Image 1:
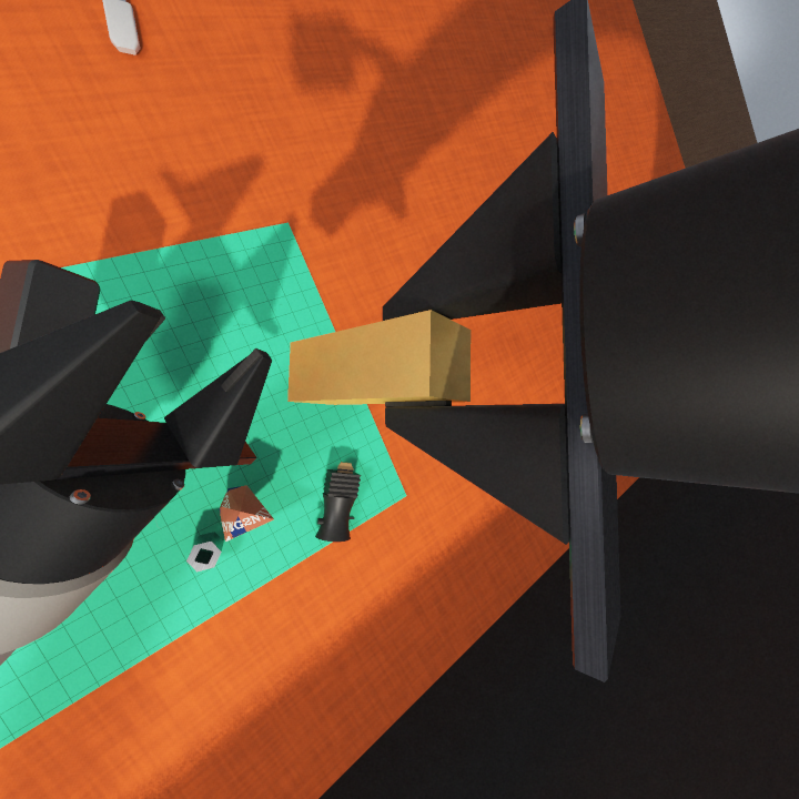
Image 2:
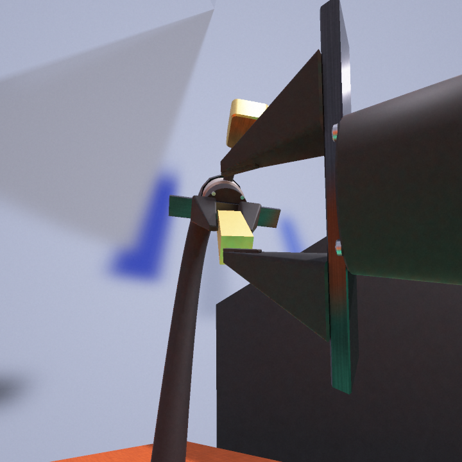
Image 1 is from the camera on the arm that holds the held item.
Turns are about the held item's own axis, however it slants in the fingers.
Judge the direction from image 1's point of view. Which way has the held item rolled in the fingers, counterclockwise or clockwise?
clockwise
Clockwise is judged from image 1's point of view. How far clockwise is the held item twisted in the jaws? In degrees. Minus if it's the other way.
+5
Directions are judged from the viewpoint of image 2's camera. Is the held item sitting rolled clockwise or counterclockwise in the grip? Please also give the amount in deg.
counterclockwise, 5 degrees
